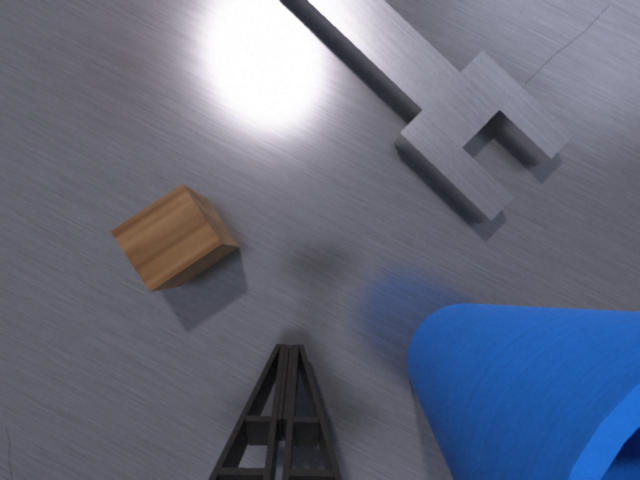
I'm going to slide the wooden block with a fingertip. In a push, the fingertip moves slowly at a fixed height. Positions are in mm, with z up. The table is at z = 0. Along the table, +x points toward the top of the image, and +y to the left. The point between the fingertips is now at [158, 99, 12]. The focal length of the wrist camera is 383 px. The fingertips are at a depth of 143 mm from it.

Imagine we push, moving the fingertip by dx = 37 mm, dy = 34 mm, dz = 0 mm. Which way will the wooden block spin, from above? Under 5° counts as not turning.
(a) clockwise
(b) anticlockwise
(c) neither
c
